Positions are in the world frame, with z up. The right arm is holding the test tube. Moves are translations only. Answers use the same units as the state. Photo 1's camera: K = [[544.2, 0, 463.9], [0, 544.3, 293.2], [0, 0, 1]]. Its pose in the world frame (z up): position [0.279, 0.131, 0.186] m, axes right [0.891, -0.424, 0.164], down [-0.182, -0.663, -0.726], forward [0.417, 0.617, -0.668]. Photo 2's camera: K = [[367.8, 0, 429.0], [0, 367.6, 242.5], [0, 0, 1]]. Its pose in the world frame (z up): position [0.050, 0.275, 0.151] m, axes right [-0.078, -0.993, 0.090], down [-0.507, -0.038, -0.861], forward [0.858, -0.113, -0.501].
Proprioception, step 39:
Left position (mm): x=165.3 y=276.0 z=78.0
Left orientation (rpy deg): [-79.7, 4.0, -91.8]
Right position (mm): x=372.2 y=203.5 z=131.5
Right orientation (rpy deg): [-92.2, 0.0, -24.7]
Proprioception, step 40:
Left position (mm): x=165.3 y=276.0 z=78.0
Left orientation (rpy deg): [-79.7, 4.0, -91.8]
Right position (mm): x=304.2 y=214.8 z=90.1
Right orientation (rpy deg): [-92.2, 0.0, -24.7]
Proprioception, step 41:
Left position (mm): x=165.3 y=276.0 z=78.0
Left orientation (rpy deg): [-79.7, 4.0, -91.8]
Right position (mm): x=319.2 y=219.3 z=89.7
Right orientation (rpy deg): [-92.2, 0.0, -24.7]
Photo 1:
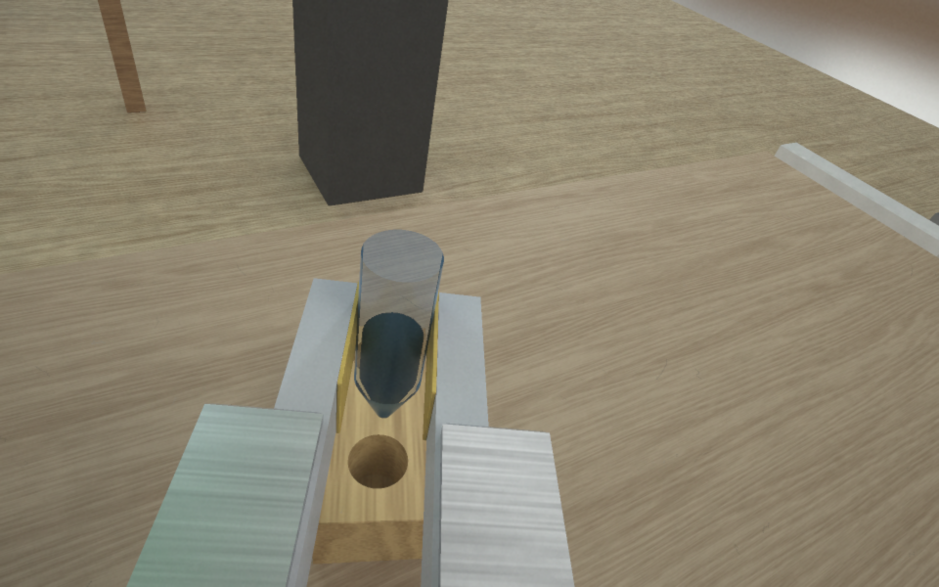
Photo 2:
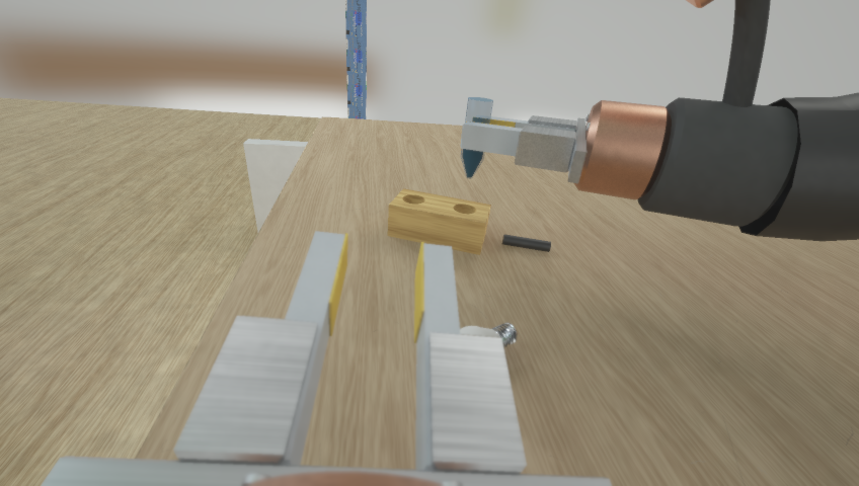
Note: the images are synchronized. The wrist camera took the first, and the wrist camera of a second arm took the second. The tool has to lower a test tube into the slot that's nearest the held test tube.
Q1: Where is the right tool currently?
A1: x=319.2 y=219.3 z=89.7
